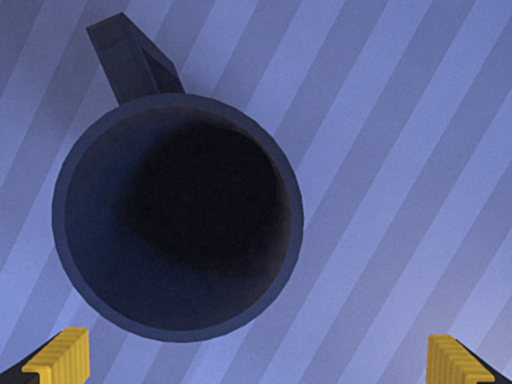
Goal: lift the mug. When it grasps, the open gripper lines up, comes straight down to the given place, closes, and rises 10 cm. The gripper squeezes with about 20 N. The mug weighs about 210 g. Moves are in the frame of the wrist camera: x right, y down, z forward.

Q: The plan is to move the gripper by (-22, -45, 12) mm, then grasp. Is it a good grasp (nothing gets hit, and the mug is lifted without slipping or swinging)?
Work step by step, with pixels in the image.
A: Open fingertips: (38, 201) and (343, 206)
Their height above the table: 76 mm
Way in: clear.
The fingers overlap it by 24 mm from their tips.
Width at the pads: 67 mm
Once gripped, the pads press on it head-on.
Weight: about 210 g
Center of mass: (199, 183), 5 mm horizontally from the middle of where it's gripped
The pads can hold that.
Answer: Yes
